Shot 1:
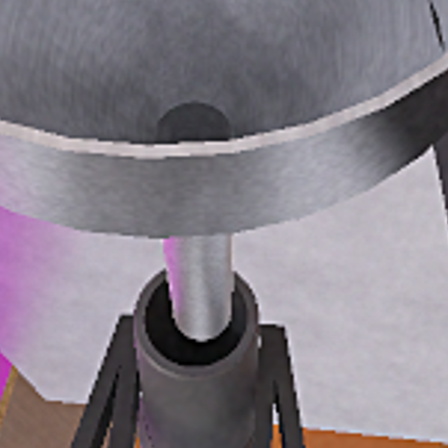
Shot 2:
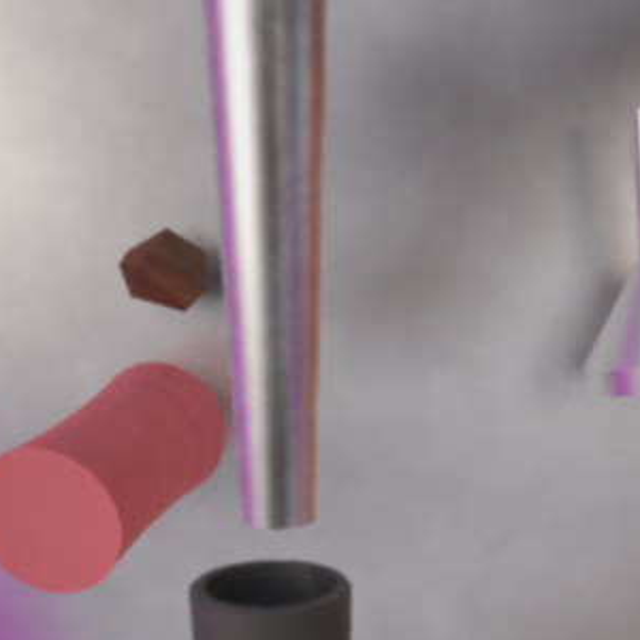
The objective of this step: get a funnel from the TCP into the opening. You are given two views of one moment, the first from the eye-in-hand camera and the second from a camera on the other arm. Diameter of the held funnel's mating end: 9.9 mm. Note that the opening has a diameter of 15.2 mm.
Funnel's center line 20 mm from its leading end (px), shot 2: (273, 306)
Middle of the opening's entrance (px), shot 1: (196, 316)
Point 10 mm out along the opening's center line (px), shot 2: (267, 496)
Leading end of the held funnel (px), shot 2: (279, 516)
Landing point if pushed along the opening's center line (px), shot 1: (203, 340)
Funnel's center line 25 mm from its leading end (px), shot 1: (197, 227)

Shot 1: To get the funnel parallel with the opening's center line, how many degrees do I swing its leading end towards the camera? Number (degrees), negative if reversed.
5.2

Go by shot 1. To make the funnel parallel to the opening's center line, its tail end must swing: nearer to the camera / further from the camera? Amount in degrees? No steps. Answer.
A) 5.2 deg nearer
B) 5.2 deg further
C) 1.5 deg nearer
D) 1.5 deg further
B
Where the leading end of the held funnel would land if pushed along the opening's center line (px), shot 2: (281, 594)
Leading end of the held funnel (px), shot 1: (202, 310)
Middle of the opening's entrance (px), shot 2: (270, 583)
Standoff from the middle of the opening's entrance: 9 mm

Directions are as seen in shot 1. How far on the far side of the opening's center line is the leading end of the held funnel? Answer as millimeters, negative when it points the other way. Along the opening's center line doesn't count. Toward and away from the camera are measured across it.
-4

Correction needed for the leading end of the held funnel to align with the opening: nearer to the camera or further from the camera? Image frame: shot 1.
Further

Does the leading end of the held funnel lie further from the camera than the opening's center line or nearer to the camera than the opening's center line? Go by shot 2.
Nearer

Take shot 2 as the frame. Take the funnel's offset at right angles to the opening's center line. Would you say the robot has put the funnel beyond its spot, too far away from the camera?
No
